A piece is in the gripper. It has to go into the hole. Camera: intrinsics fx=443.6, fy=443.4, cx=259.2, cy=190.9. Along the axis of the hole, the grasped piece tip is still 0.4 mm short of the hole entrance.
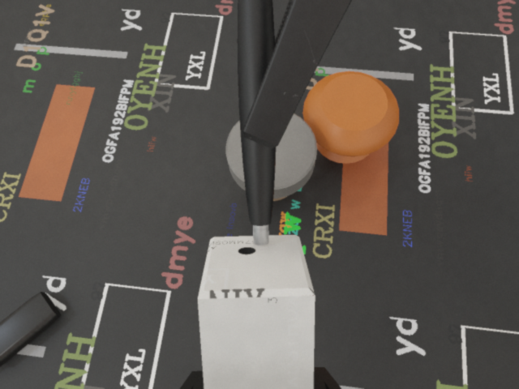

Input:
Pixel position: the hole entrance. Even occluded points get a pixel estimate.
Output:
[246, 250]
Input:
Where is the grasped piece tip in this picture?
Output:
[261, 242]
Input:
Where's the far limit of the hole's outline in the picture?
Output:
[246, 246]
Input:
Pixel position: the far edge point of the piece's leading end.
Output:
[260, 240]
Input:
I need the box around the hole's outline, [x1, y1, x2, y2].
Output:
[237, 246, 255, 254]
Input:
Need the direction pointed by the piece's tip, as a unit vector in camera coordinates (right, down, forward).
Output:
[0.02, 0.97, 0.24]
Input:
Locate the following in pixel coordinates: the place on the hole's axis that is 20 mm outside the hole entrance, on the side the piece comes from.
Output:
[244, 166]
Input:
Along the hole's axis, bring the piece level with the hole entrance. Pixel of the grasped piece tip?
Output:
[261, 244]
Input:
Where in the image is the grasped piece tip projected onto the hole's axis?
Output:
[246, 249]
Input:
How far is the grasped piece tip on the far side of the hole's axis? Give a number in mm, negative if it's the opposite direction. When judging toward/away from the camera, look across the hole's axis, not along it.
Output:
3.2
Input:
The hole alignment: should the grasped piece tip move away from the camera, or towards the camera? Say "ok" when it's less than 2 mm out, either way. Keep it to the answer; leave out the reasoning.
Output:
towards
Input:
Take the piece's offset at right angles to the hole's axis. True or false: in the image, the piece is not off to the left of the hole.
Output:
True
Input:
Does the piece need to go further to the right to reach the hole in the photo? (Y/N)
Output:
N
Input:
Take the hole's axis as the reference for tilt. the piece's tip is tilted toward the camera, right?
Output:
yes
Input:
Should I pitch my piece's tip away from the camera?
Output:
Yes.
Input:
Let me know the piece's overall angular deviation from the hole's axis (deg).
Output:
3.6 deg
